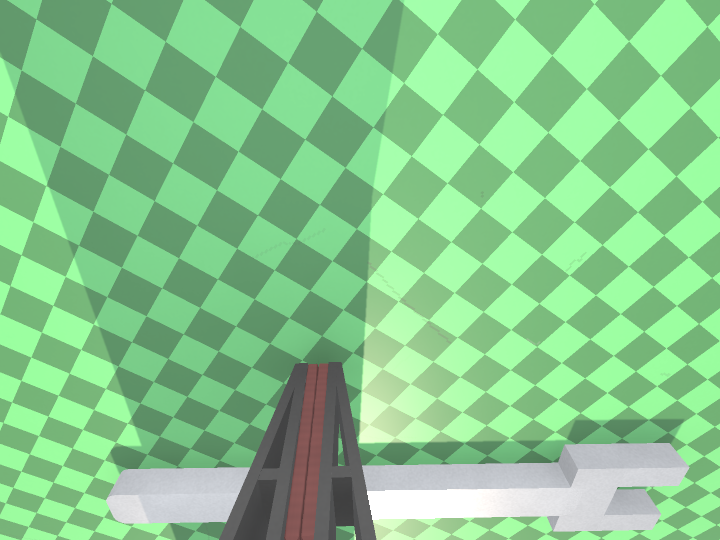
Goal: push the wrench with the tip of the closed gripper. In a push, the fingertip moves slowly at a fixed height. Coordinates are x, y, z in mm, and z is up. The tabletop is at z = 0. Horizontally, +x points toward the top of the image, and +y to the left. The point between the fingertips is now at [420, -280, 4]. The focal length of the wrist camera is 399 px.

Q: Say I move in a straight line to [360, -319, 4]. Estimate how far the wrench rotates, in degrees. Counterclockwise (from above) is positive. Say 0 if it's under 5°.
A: 0
